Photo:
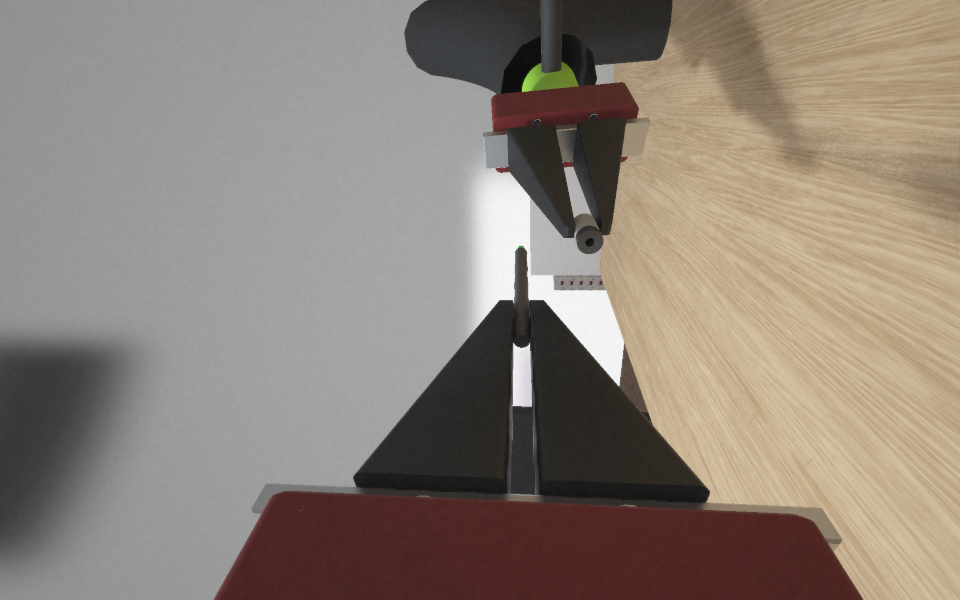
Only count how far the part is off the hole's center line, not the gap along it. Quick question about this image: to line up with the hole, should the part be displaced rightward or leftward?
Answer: It should be displaced rightward.
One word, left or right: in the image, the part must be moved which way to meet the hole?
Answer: right
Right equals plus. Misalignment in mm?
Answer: -33.1 mm
